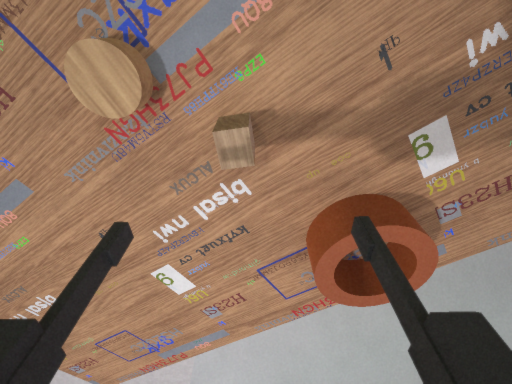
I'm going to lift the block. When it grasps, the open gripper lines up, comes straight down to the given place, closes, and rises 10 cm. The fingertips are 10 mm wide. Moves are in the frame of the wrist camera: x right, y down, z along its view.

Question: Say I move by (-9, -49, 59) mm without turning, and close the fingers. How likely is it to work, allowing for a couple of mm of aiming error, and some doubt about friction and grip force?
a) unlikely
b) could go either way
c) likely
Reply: b

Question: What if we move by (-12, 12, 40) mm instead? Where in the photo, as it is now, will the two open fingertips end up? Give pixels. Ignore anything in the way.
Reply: (143, 238) and (309, 234)

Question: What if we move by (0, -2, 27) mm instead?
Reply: (153, 220) and (334, 215)

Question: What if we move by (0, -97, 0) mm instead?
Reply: (131, 33) and (352, 24)

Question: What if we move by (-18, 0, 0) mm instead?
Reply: (95, 229) and (315, 224)
